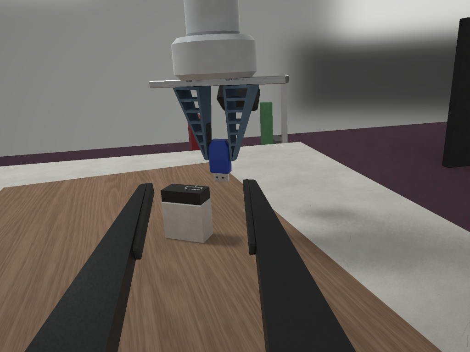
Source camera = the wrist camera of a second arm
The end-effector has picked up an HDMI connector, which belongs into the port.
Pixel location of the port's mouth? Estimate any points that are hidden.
[193, 188]
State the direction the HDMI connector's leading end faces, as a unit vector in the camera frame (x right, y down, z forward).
[0.03, 0.94, 0.34]
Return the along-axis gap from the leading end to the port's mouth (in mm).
5.0
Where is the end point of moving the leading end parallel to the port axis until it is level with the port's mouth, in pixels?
[221, 186]
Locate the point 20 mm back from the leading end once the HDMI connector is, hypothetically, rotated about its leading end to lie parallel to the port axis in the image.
[219, 159]
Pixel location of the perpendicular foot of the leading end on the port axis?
[192, 182]
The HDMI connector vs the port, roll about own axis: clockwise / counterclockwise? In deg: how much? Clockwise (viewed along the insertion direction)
Unclear from this view: somewhere between 23.0 deg clockwise and 8.0 deg counterclockwise. I'd look again from closer, or from another side.
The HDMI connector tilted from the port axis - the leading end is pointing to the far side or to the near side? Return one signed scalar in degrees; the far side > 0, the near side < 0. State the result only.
+3.3
